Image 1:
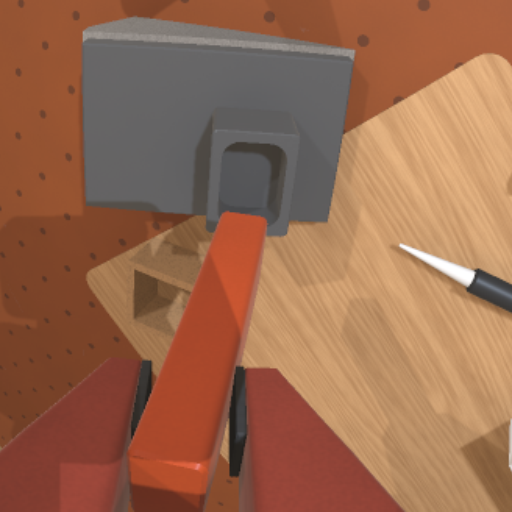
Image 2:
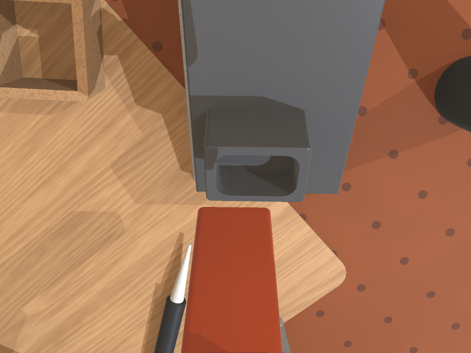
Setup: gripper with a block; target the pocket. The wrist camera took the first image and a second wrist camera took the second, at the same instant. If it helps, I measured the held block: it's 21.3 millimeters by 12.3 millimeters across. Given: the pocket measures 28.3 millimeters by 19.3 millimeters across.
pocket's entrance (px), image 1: [251, 186]
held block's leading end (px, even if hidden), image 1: [241, 247]
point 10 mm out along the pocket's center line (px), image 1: [253, 202]
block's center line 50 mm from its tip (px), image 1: [201, 382]
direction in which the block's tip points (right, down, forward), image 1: [0.20, -0.33, 0.92]
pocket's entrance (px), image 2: [256, 176]
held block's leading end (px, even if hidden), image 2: [234, 221]
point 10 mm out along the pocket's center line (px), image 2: [256, 198]
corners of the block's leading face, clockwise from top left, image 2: [200, 207], [268, 207], [266, 235], [201, 234]
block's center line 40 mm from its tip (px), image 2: [232, 337]
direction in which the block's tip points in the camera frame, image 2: [0.01, -0.57, 0.82]
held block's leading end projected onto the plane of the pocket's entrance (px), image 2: [235, 169]
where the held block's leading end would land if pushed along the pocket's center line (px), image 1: [239, 206]
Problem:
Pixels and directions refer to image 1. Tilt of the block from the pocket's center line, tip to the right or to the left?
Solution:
right
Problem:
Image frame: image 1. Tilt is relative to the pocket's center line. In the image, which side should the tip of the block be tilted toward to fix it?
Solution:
Left
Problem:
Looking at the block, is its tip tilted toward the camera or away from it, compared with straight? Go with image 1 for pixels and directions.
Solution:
away
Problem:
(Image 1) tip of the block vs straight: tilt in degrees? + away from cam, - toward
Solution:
+2°
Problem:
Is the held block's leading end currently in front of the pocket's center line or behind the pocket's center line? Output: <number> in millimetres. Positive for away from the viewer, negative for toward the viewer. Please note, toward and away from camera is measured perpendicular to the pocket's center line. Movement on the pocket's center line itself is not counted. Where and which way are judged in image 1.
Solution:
7
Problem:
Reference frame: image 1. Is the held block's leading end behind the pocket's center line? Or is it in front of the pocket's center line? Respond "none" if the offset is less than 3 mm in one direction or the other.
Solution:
behind
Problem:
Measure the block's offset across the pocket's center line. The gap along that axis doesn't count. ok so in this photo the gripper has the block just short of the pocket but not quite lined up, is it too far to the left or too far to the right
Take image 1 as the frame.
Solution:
too far to the left
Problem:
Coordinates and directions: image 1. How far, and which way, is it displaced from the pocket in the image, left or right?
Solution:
4 mm left
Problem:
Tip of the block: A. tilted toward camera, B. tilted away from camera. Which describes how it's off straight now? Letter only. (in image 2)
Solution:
B
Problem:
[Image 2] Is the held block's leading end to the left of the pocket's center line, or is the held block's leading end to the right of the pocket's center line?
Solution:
left
